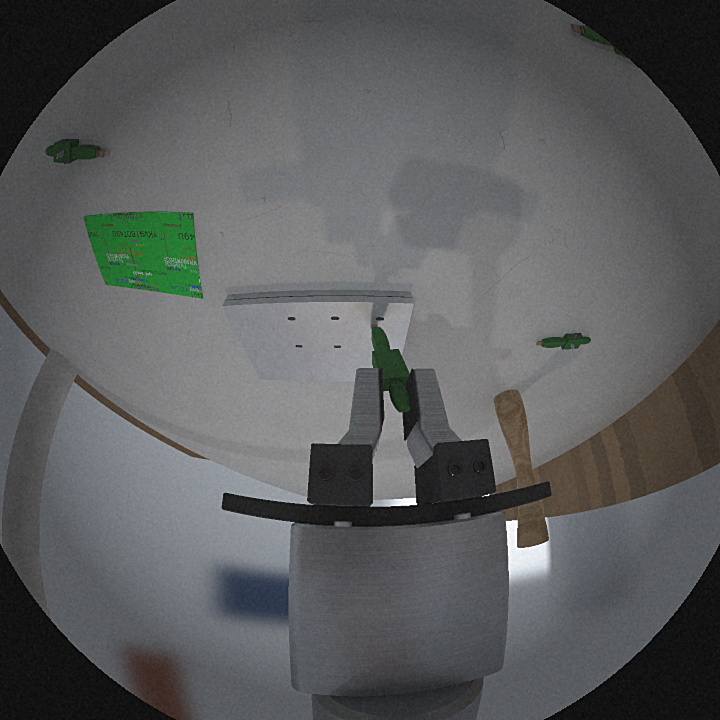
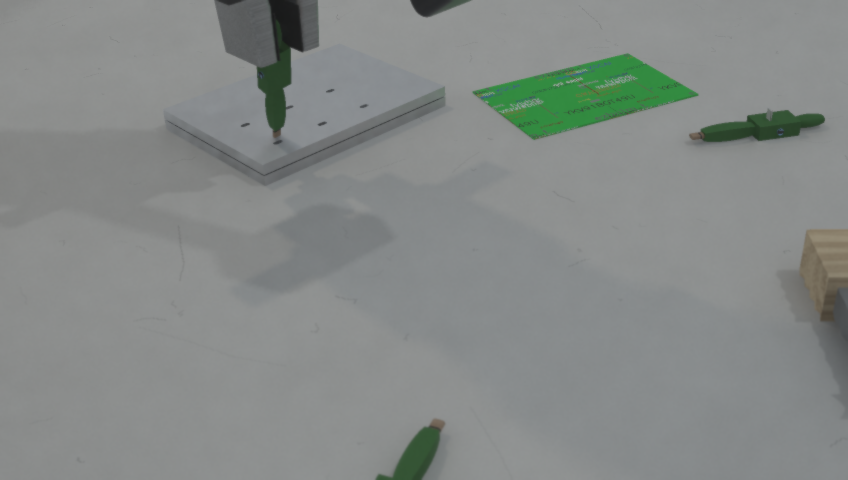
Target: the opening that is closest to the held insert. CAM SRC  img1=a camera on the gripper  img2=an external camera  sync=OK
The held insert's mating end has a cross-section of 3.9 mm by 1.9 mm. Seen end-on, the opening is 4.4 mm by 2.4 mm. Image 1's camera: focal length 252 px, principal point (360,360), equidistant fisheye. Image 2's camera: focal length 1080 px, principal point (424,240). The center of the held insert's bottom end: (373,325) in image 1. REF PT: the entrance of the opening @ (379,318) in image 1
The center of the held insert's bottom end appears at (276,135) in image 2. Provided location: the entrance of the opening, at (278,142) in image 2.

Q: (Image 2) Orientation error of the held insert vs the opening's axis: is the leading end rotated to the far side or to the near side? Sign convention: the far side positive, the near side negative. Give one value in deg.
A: 19
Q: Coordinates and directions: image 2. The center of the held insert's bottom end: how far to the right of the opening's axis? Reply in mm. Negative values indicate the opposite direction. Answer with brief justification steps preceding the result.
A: Leading end at (276,135), opening at (278,142)
Gap along the axis ≈ 0.6 mm
Pushed straight in, it lands at (277,136)
Its miss has a component of 0.3 px left
Scale that way ≈ 2.47 px/mm
Offset = 0.3 / 2.47 = 0.1 mm
=> -0.1
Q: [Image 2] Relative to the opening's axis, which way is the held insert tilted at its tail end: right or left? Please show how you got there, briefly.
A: Leading end at (276,135)
30 mm back along its center line: (274,80)
If it were straight, that would be at (268,67)
The difference has a component of 4.2 px right
At about 2.57 px/mm, that's 4.2 / 2.57 = 1.6 mm
Its tail end leans asin(1.6 / 30) = 3° that way, so its leading end points left
=> right
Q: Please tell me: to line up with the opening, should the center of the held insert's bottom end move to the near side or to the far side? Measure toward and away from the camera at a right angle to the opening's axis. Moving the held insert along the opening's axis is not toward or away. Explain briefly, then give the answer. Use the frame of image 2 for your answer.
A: Image 2: leading end at (276,135), opening at (278,142)
Image 1: leading end at (373,325), opening at (379,318)
Let g be the gap along the axis, d the offset away from image 2's camera, and s the offset to the right in image 2
s ≈ -0.1 mm
In image 2 it looks 2.9 mm out along the axis: 0.89 g + 0.45 d = 2.9
In image 1 it looks -3.3 mm across the axis (right is positive): -0.65 d - 0.76 s = -3.3
Solving: g = 0.6 mm, d = 5.2 mm
=> near side
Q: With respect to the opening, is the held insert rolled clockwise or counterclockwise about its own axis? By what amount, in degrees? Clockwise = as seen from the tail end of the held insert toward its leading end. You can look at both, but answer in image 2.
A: Hard to tell from this view: somewhere between 24° clockwise and 13° counterclockwise. I'd look again from closer, or from another side.
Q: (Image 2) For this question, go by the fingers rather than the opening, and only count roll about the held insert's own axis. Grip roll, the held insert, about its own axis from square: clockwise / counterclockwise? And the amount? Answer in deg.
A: Unclear from this view: probably between 10° clockwise and 27° counterclockwise. A closer look or another angle would help.
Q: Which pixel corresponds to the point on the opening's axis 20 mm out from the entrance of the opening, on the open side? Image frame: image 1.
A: (381,349)
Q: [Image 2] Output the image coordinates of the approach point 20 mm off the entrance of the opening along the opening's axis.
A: (272,97)
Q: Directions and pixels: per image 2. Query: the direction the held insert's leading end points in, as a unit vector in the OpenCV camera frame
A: [-0.07, 0.63, 0.77]
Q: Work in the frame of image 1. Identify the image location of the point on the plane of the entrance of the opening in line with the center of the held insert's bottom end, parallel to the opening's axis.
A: (373,324)
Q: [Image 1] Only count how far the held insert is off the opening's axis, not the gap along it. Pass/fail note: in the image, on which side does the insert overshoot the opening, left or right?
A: Left
